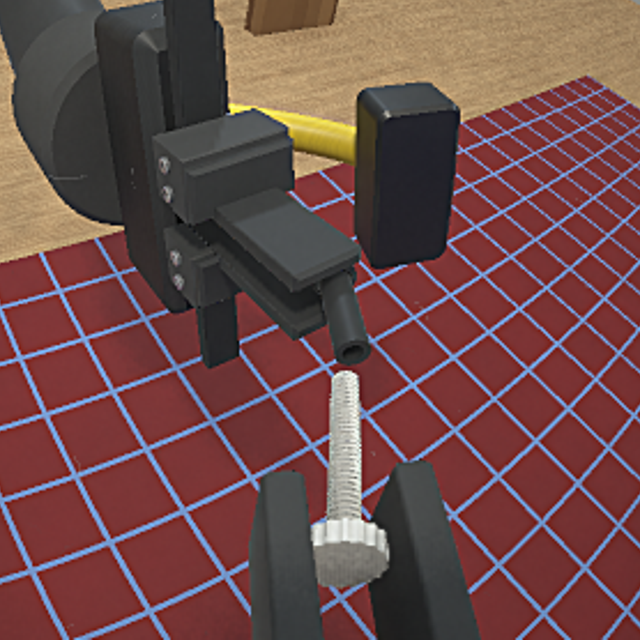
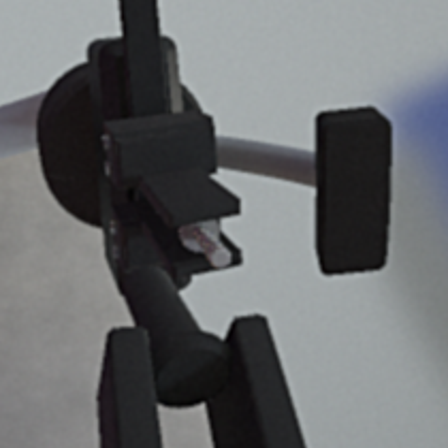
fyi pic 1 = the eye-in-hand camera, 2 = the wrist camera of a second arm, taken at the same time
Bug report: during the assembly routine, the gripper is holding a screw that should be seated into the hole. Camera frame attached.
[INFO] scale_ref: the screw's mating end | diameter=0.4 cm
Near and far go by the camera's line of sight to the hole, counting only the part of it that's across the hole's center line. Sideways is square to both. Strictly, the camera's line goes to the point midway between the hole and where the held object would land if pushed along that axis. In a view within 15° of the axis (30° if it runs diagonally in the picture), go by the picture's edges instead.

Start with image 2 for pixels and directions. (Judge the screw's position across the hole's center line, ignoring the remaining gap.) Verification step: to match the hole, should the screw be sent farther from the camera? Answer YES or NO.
NO
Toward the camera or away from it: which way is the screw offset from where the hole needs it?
Away
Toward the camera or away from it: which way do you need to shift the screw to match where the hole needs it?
Toward
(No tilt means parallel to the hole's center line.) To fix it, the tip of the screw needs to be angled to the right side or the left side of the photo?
It needs to be angled to the right side.
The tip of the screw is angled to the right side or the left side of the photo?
It is angled to the left side.
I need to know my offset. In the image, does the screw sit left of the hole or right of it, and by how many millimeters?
Right of it, 12.7 mm
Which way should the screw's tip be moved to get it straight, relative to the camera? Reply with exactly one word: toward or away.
away
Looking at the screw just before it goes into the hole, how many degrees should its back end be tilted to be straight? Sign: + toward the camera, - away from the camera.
+14°
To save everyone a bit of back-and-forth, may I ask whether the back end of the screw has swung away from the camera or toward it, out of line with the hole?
Away
